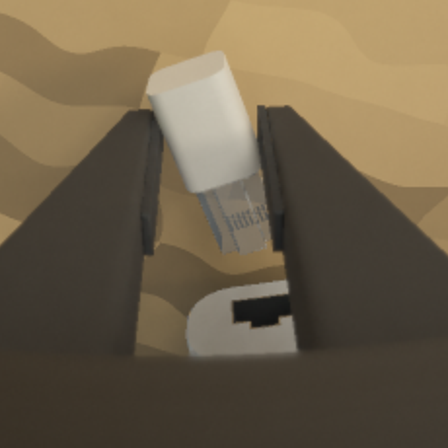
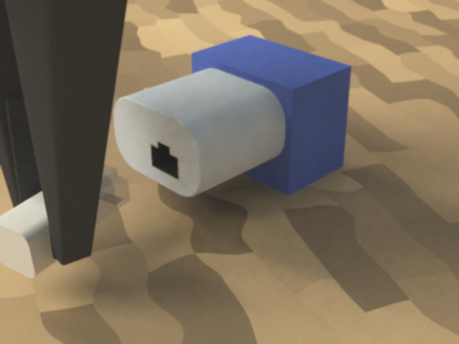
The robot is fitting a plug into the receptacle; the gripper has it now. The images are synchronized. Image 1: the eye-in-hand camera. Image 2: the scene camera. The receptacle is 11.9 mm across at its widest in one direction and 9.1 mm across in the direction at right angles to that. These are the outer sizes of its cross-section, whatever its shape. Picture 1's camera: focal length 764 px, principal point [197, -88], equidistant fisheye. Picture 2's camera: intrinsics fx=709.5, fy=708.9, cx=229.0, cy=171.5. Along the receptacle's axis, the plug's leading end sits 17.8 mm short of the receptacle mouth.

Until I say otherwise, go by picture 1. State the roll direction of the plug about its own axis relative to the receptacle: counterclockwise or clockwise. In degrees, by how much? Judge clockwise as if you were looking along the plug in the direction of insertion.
0.3° counterclockwise
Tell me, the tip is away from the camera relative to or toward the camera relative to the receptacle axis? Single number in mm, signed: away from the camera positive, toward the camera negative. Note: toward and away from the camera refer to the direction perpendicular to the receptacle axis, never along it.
0.0
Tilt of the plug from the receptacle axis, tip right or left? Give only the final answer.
right
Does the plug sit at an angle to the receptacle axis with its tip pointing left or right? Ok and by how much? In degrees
11.2° right
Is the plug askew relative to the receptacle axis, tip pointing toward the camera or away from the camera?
toward
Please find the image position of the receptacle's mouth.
[263, 308]
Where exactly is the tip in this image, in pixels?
[252, 236]
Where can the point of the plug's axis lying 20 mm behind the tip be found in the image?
[215, 146]
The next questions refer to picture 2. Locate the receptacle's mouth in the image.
[164, 161]
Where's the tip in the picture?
[113, 183]
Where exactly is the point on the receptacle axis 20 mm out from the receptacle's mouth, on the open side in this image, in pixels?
[106, 186]
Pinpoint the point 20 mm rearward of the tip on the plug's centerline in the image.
[58, 219]
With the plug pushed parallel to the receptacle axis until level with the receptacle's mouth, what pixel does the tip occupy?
[164, 161]
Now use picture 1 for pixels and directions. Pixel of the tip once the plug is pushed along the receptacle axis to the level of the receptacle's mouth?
[263, 308]
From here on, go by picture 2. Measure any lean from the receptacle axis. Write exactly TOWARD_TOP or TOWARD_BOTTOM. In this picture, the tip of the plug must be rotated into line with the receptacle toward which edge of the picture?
TOWARD_BOTTOM
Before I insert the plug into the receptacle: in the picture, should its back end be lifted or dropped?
Lifted
